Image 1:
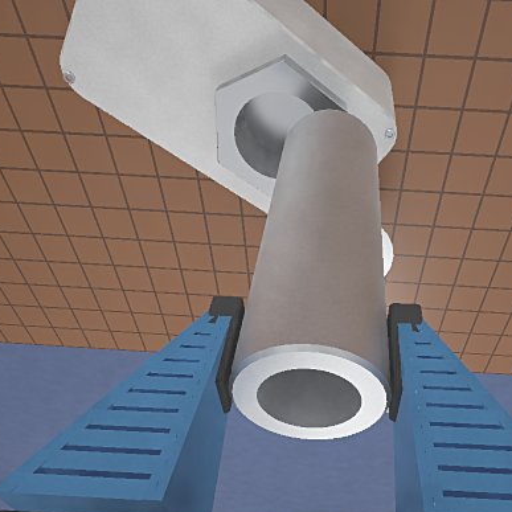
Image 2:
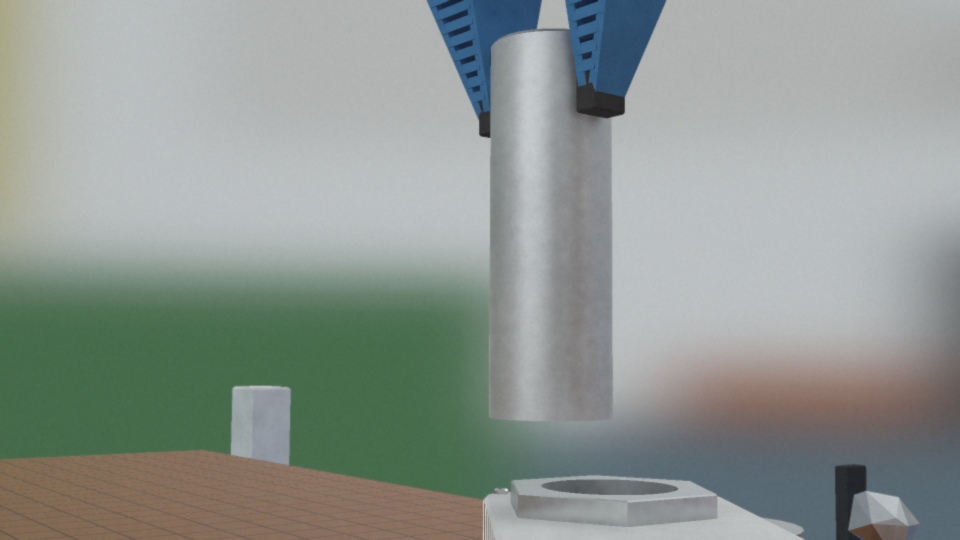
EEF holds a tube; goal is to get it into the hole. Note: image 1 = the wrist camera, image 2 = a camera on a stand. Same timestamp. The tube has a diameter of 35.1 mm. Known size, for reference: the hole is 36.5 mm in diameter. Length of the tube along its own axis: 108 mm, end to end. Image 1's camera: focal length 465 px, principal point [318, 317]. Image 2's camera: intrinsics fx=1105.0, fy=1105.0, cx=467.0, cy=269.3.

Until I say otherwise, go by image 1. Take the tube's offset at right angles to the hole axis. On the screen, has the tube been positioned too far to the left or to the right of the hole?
It has been positioned too far to the right.
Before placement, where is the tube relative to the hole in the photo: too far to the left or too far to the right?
It's too far to the right.
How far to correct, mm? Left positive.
20.6 mm
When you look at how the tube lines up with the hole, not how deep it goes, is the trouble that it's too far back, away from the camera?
No
